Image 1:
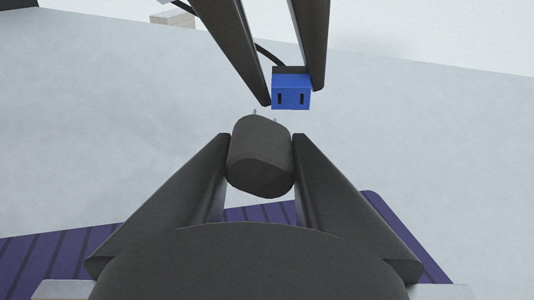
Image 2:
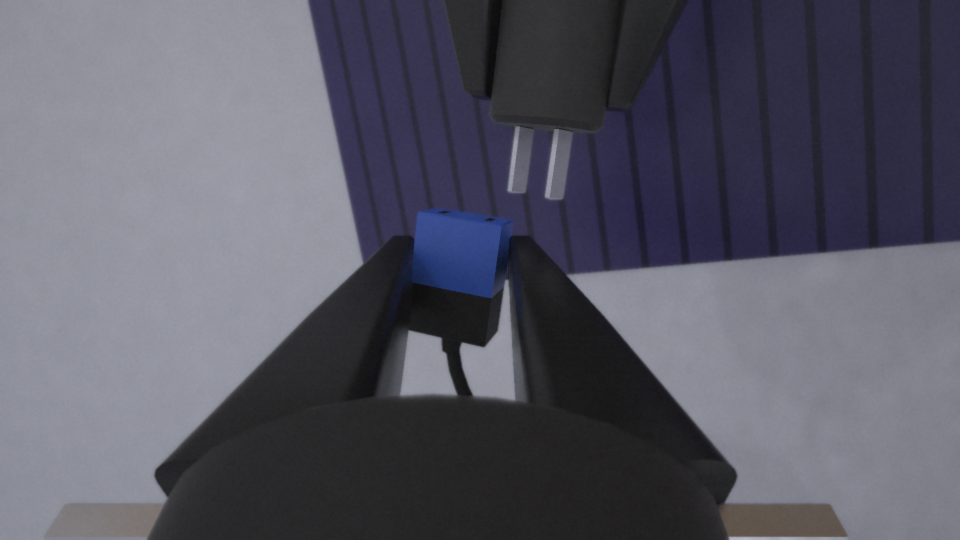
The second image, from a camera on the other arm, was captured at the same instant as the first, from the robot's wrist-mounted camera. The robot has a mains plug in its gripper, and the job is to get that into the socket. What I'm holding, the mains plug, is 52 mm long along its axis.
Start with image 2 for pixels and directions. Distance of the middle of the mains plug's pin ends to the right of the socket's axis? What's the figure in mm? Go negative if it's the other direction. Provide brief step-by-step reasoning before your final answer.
Tip at [534, 195], socket at [467, 215]
Gap along the axis ≈ 7.2 mm
Pushed straight in, it lands at [530, 222]
Its miss has a component of 63.7 px to the right
Scale that way ≈ 3.71 px/mm
Offset = 63.7 / 3.71 = 17.2 mm
Answer: 17.2
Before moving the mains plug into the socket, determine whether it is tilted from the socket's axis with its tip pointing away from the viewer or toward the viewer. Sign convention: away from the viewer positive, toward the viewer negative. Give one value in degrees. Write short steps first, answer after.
If it were straight, the mains plug would be seen about 86° from end-on
It's seen about 86° from end-on
Its rear end leans 86 - 86 = 0°
Answer: 0
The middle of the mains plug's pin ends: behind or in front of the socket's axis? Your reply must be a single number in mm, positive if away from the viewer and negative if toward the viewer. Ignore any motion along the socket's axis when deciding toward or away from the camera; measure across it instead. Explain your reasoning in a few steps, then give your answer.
Image 2: tip at [534, 195], socket at [467, 215]
Image 1: tip at [263, 117], socket at [290, 98]
Let g be the gap along the axis, d the offset away from image 2's camera, and s the offset to the right in image 2
s ≈ 17.2 mm
In image 2 it looks 7.6 mm out along the axis: 0.99 g + 0.12 d - 0.01 s = 7.6
In image 1 it looks 9.2 mm out along the axis: 0.45 g + 0.89 d + 0.1 s = 9.2
Solving: g = 7.3 mm, d = 4.7 mm
Answer: 4.7
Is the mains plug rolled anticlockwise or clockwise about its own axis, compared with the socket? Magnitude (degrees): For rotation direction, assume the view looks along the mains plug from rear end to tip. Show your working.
Across its tip, its midline runs from [514, 192] to [556, 199]
Matched to the socket, that would run from [509, 192] to [560, 199]
So it's rolled about 27° clockwise
Answer: 27 deg clockwise
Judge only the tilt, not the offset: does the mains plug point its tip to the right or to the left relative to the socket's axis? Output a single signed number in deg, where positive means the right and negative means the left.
1
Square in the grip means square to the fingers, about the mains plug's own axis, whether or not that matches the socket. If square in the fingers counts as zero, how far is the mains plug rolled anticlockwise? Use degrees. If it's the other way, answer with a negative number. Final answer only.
-27
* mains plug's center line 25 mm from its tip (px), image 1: [261, 143]
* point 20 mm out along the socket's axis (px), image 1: [292, 116]
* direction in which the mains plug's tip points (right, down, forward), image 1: [0.02, -0.60, 0.80]
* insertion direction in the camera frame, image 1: [0.03, -0.60, 0.80]
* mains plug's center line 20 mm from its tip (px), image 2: [545, 119]
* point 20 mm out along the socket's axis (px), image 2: [476, 138]
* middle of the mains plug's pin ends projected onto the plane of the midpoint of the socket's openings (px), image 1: [263, 111]
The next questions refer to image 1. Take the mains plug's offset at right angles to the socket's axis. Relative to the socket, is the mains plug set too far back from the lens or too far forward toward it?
Too far back from the lens, 8.3 mm.
